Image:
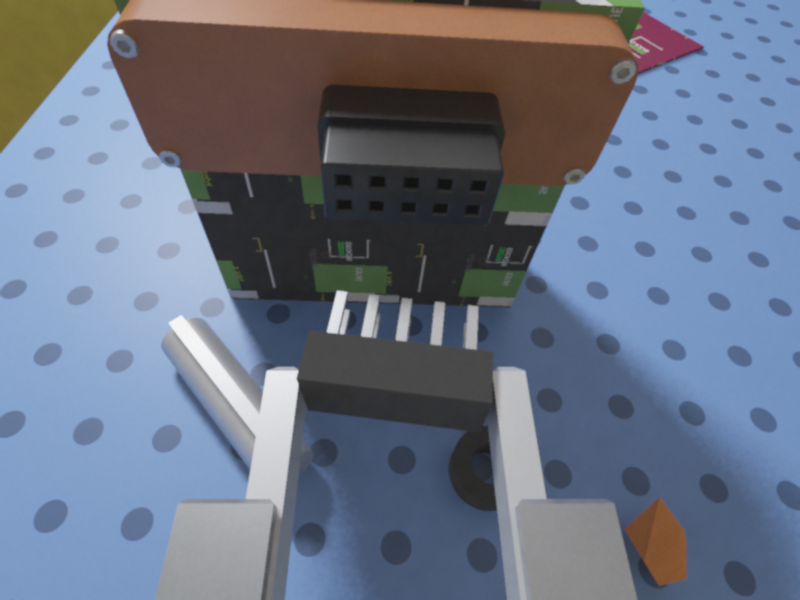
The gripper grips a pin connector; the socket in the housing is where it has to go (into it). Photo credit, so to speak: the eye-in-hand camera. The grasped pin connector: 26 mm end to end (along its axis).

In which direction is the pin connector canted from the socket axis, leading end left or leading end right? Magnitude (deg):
8 degrees right

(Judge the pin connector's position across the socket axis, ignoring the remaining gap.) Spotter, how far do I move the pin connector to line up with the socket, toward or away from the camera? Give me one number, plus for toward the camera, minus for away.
+19.5 mm

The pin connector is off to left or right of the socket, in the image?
Left

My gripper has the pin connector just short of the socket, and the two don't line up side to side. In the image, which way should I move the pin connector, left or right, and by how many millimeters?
Right, 1.5 mm

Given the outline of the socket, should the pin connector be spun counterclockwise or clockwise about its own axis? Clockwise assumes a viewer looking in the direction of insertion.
clockwise

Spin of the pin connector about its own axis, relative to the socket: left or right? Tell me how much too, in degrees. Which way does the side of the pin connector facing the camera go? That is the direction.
3 degrees left
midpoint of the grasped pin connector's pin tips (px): [406, 310]
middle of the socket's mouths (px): [410, 196]
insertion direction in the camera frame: [0.00, -0.82, 0.58]
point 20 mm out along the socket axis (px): [411, 261]
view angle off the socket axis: 44 degrees
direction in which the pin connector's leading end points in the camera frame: [0.13, -0.81, 0.58]
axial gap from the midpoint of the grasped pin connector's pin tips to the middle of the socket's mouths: 20.1 mm
